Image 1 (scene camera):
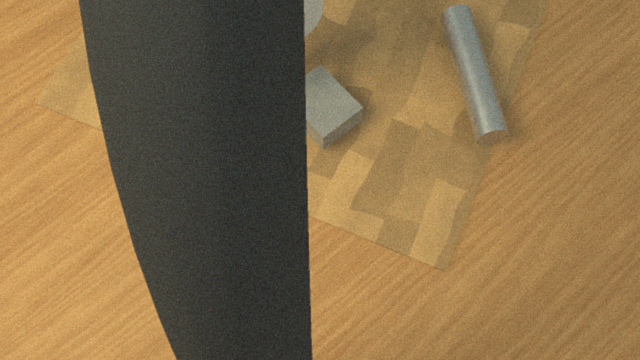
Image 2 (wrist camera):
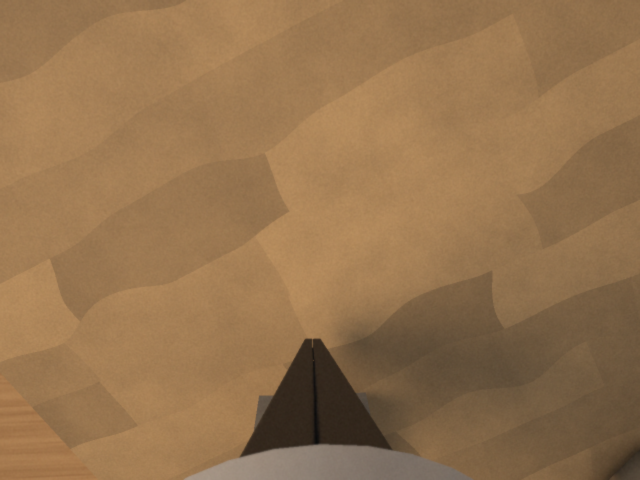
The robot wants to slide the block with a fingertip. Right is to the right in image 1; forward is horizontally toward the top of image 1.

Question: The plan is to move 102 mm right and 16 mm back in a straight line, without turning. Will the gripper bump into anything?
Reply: Yes
